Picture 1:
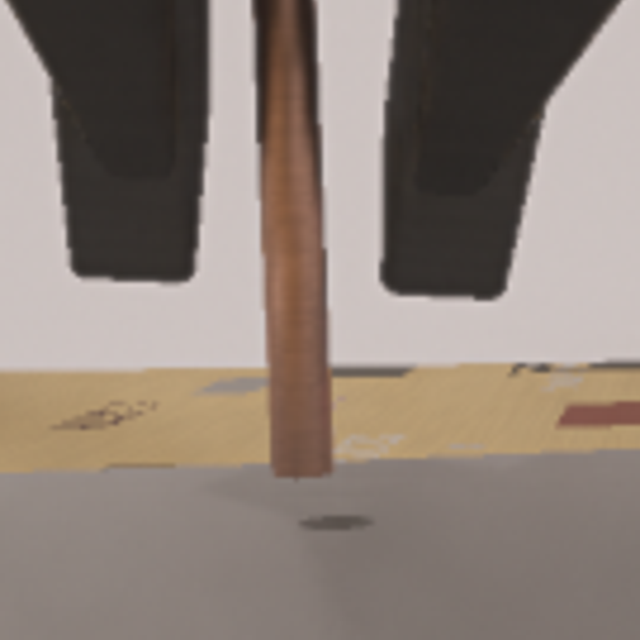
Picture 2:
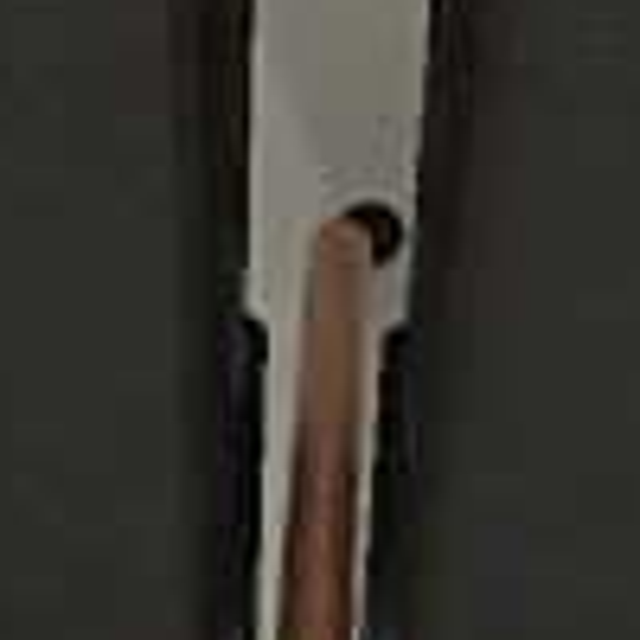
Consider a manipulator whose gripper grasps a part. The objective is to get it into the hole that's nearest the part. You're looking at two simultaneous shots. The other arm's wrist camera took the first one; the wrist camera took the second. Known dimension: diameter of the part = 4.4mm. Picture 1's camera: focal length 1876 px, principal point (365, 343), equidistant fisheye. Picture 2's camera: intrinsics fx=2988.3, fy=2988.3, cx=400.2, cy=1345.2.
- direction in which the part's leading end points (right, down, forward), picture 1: [0.04, 0.99, 0.14]
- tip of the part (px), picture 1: (303, 472)
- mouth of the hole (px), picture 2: (370, 239)
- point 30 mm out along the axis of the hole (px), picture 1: (321, 87)
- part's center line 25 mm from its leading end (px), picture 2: (328, 411)
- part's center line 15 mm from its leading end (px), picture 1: (294, 256)
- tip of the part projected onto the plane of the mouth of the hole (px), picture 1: (305, 523)
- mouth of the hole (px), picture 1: (336, 522)
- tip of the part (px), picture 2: (338, 250)
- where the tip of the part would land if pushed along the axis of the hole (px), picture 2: (339, 231)
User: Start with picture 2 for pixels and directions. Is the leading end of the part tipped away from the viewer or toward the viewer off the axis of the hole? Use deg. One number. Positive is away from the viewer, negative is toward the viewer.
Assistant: -3
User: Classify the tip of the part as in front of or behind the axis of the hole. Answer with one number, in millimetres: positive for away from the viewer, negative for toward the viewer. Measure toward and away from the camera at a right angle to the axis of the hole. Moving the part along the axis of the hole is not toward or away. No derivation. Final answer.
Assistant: -0.5
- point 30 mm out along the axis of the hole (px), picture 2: (366, 409)
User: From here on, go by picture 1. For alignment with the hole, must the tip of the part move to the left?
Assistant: no
